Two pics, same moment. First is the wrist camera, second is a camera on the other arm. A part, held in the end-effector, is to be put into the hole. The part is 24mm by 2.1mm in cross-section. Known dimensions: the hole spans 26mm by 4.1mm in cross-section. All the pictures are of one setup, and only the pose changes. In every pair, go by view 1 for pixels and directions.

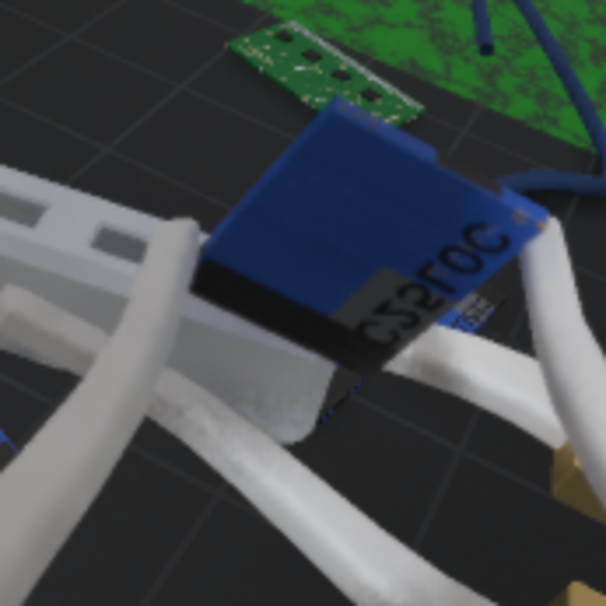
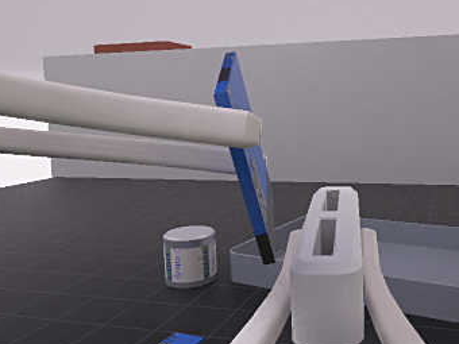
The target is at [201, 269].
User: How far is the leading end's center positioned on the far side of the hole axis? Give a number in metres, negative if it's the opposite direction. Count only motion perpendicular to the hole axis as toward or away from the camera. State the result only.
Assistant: -0.0111
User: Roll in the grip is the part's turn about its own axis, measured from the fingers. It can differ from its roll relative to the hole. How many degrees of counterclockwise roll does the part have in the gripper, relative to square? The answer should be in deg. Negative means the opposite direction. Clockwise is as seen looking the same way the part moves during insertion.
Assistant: -7
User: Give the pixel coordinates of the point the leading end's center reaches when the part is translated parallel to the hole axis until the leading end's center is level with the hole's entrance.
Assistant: [263, 361]

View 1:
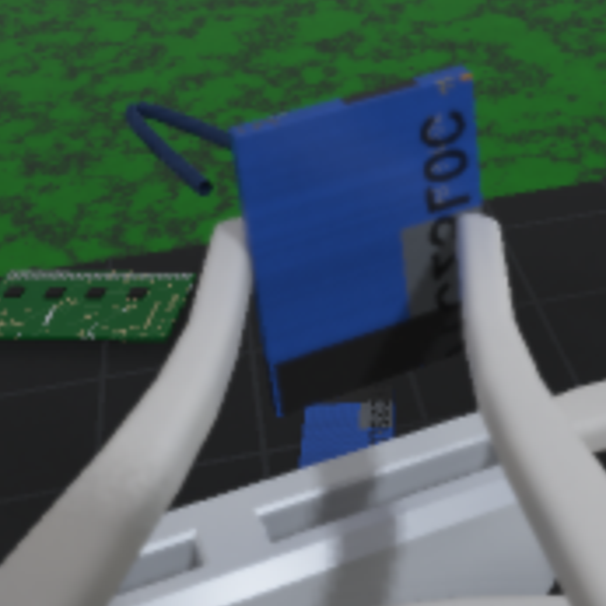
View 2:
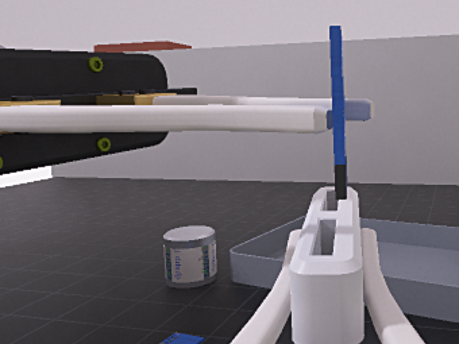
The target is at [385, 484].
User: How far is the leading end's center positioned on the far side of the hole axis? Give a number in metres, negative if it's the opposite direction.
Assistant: +0.0044
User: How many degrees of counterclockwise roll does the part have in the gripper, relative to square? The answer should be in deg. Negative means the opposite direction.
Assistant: +23
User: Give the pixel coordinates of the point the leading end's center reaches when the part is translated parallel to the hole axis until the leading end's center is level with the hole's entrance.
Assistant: [389, 454]
